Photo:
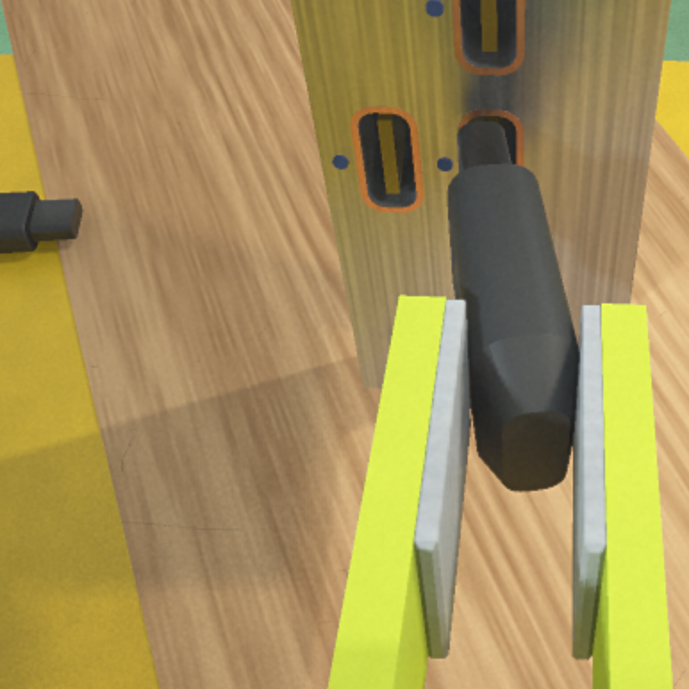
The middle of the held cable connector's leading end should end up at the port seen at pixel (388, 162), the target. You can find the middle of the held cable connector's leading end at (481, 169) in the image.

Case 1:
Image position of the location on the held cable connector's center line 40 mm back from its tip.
(529, 418)
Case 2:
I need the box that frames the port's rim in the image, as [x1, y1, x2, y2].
[355, 112, 418, 207]
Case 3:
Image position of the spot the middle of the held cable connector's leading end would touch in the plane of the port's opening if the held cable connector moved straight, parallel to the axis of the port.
(482, 152)
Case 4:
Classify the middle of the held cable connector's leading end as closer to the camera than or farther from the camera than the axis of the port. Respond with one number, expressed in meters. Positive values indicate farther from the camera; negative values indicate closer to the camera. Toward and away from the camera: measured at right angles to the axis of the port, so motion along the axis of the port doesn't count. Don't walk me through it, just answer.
-0.003
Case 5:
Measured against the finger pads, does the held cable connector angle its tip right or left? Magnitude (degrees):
left, 10 degrees
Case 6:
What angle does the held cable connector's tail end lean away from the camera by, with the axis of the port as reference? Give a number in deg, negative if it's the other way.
-3
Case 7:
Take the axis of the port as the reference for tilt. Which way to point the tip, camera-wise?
Toward the camera.
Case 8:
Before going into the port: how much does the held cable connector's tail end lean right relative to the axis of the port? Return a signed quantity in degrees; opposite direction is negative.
8
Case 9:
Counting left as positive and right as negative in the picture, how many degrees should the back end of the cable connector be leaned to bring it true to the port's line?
8°
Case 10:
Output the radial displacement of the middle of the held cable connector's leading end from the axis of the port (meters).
0.012 m
